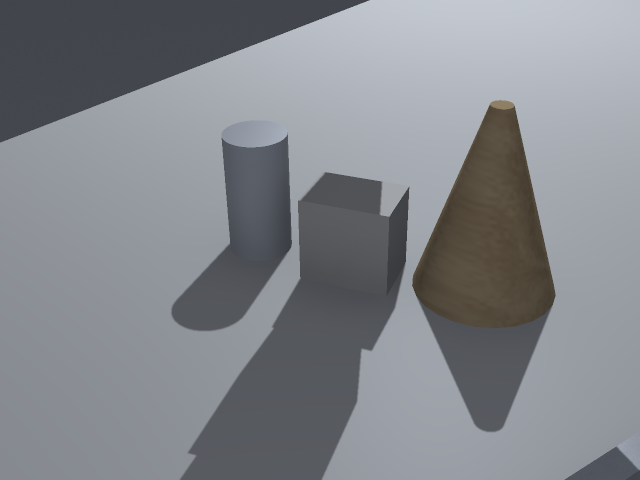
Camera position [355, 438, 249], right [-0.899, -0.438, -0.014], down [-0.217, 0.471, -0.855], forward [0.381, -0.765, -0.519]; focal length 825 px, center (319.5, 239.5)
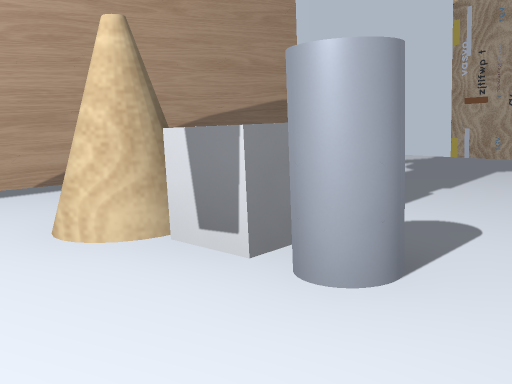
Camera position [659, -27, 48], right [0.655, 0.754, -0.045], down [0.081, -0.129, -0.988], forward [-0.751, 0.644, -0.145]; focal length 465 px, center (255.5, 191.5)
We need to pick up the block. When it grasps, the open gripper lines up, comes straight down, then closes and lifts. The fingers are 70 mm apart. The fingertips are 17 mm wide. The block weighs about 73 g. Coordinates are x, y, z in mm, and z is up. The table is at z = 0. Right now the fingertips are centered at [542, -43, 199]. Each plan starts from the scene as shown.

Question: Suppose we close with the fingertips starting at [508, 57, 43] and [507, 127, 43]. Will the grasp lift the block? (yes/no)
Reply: yes

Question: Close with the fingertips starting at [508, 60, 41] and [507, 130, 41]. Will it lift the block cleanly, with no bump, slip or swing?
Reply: Yes.

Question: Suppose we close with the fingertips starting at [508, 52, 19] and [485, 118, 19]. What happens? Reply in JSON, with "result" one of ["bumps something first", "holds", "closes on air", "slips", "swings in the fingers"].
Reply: {"result": "holds"}

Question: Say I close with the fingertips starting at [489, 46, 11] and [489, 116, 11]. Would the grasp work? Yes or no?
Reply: Yes

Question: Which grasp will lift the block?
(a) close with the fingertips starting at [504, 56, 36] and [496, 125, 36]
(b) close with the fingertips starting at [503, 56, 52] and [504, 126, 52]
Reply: (a)

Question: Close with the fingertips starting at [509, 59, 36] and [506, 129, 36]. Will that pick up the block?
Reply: Yes
